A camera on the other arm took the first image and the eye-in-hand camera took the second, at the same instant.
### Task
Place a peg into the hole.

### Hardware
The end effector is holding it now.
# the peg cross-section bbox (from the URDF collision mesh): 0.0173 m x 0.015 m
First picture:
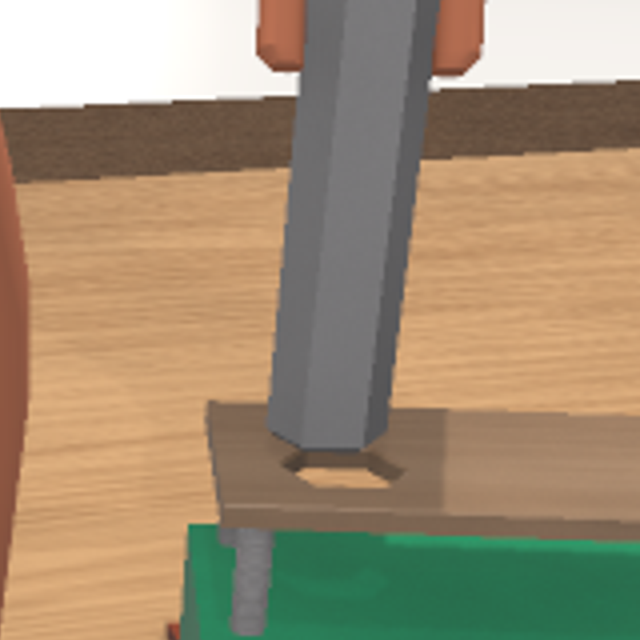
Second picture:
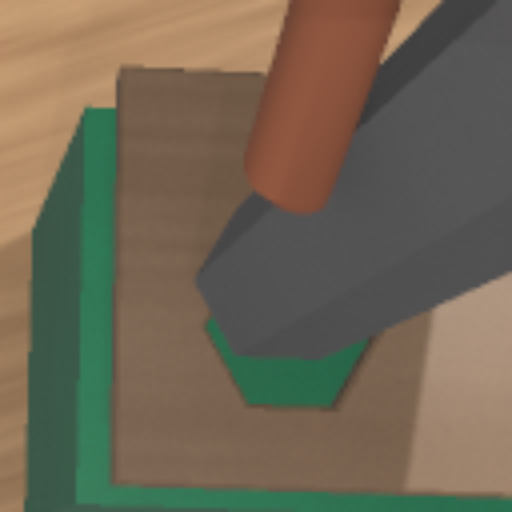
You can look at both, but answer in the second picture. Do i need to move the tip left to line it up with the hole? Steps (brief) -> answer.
Tip at (275, 285), hole at (293, 329)
Gap along the axis ≈ 2.8 mm
Pushed straight in, it lands at (269, 290)
Its miss has a component of 23.2 px left
Scale that way ≈ 9.6 px/mm
Offset = 23.2 / 9.6 = 2.4 mm
Answer: no

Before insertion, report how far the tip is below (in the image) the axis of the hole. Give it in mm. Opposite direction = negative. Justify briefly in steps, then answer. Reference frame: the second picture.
Tip at (275, 285), hole at (293, 329)
Gap along the axis ≈ 2.8 mm
Pushed straight in, it lands at (269, 290)
Its miss has a component of 38.8 px toward the top of the picture
Scale that way ≈ 9.64 px/mm
Offset = 38.8 / 9.64 = 4.0 mm
Answer: -4.0

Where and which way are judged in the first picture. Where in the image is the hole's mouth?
(344, 466)

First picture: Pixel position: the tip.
(325, 437)

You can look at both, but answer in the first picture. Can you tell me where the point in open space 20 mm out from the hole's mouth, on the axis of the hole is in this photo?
(359, 328)

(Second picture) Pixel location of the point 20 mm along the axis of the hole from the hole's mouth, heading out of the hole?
(347, 298)

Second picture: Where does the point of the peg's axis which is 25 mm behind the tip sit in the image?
(343, 237)

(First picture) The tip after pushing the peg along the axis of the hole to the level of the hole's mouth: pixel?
(323, 455)
